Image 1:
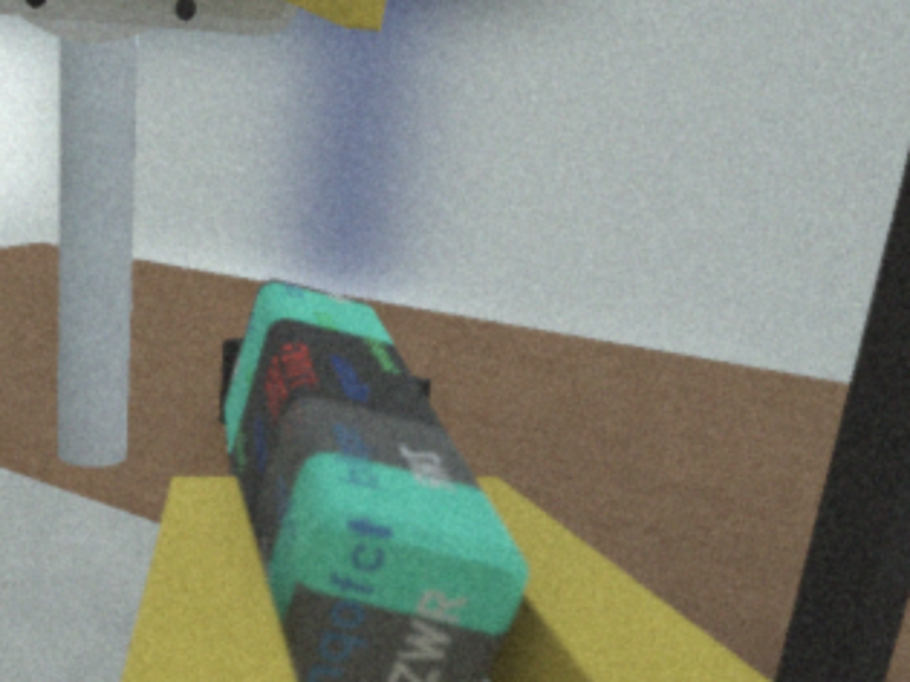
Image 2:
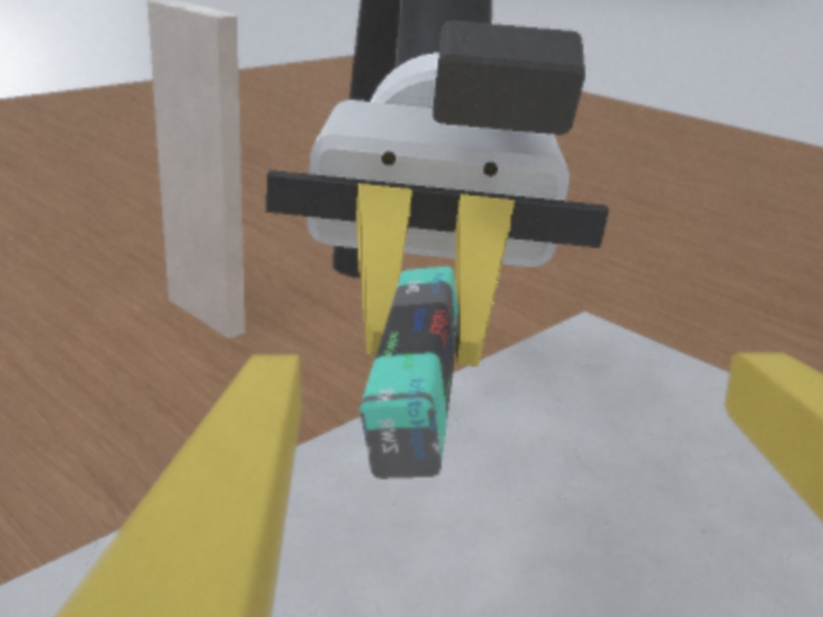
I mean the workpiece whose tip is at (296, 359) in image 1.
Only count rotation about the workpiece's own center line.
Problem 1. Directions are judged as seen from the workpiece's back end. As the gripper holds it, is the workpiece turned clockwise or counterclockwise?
Clockwise
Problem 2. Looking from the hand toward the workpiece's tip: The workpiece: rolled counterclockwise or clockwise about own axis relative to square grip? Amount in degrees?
Clockwise, 14°
